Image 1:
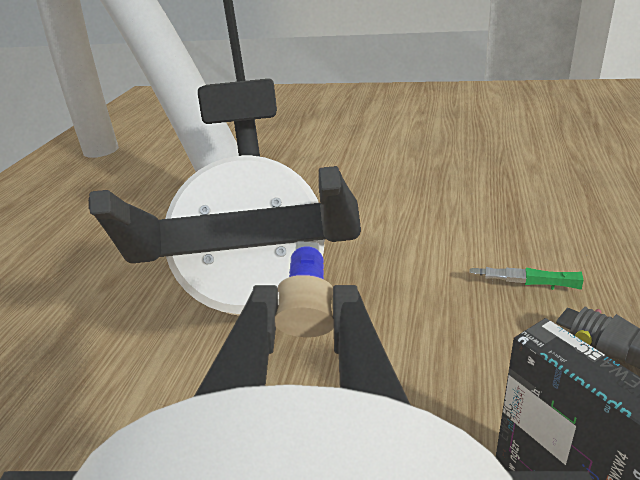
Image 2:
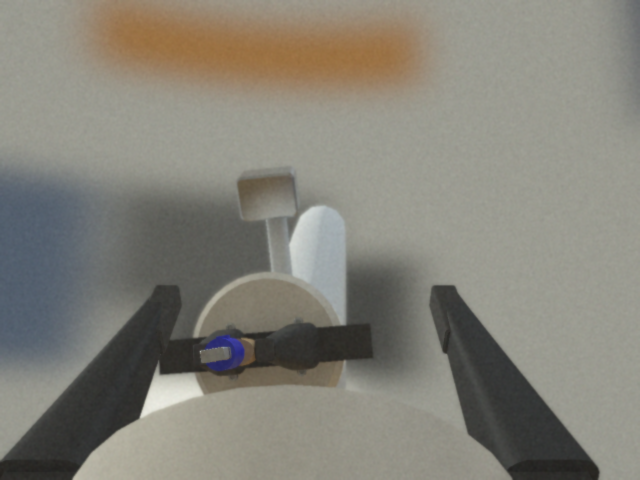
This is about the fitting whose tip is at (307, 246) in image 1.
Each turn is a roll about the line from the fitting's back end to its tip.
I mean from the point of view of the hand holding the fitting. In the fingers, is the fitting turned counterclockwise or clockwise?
Clockwise

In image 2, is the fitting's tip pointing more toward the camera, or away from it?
Toward

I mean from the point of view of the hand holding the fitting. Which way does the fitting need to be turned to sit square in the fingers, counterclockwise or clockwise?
Counterclockwise

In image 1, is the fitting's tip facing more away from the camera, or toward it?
Away

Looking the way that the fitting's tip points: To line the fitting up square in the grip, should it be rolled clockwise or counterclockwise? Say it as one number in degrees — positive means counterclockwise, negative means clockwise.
+5
